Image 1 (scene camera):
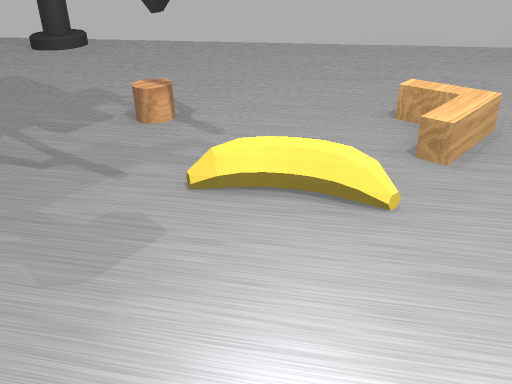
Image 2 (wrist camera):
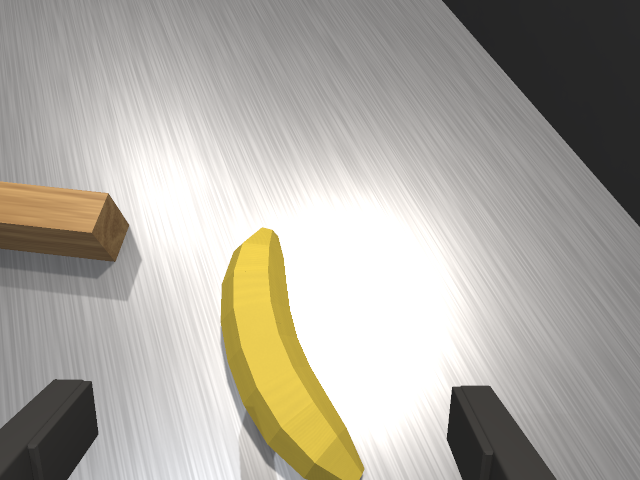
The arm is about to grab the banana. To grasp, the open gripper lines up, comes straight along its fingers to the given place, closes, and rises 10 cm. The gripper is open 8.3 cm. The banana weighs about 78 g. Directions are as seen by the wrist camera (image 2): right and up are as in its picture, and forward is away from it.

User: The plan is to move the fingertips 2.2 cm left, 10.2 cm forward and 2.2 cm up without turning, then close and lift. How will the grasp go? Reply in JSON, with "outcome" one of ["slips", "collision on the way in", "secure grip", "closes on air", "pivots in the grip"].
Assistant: {"outcome": "closes on air"}

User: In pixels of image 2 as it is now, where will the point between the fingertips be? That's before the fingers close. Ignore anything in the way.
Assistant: (246, 280)

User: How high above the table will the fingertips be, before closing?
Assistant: 4.1 cm

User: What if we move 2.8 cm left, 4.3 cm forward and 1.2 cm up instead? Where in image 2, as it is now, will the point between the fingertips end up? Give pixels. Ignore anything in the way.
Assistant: (200, 324)

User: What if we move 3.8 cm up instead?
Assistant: (272, 247)
